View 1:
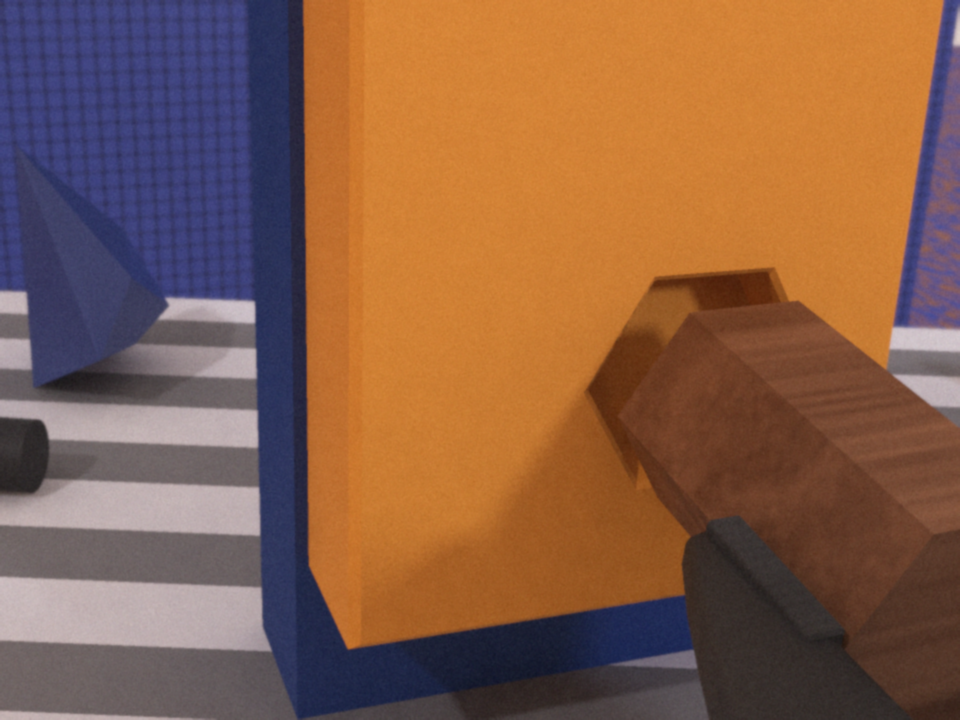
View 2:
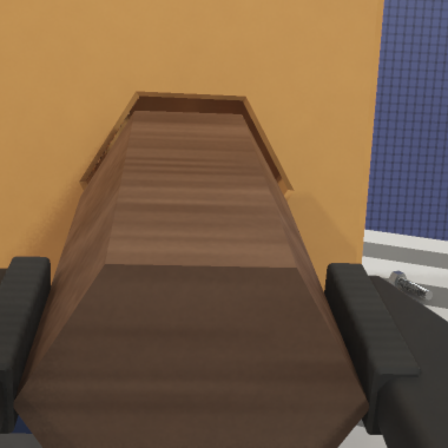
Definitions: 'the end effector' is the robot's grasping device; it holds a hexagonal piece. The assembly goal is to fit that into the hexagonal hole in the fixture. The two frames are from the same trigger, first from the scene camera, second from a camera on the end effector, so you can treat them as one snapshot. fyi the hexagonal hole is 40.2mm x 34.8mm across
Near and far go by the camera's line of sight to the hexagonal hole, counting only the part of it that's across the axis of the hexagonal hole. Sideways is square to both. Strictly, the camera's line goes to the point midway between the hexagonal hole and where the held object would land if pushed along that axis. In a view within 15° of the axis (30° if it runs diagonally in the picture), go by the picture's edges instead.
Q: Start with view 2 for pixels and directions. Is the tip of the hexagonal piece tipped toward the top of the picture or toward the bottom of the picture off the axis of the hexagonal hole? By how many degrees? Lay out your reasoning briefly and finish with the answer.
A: Tip at (184, 198)
50 mm back along its center line: (192, 362)
If it were straight, that would be at (175, 310)
The difference has a component of 54.0 px toward the bottom of the picture
At about 8.1 px/mm, that's 54.0 / 8.1 = 6.7 mm
Its tail end leans asin(6.7 / 50) = 8° that way, so its tip points toward the top of the picture
Answer: 8° up
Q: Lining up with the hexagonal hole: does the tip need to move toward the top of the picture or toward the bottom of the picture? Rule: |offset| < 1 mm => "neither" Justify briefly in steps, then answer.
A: Tip at (184, 198), hexagonal hole at (187, 186)
Gap along the axis ≈ 7.9 mm
Pushed straight in, it lands at (185, 188)
Its miss has a component of 1.7 px toward the bottom of the picture
Scale that way ≈ 4.94 px/mm
Offset = 1.7 / 4.94 = 0.3 mm
Answer: neither
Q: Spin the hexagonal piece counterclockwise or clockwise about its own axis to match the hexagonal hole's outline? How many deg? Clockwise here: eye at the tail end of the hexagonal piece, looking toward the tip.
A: 0°
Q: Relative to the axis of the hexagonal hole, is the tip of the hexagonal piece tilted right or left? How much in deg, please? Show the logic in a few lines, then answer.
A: Tip at (184, 198)
50 mm back along its center line: (192, 362)
If it were straight, that would be at (175, 310)
The difference has a component of 16.6 px right
At about 8.63 px/mm, that's 16.6 / 8.63 = 1.9 mm
Its tail end leans asin(1.9 / 50) = 2° that way, so its tip points left
Answer: 2° left
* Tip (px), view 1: (726, 401)
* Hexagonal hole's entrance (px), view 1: (704, 380)
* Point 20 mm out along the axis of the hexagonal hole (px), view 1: (768, 429)
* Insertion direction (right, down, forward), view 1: [-0.33, -0.36, 0.87]
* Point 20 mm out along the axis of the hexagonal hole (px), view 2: (184, 215)
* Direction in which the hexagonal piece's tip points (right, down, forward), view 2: [-0.06, -0.29, 0.96]
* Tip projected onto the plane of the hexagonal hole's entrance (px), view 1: (702, 382)
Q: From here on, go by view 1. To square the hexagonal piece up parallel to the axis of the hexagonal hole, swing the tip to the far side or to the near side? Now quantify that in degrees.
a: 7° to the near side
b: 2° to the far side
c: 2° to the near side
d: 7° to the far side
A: d
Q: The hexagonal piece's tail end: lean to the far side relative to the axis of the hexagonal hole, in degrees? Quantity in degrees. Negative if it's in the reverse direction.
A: 7
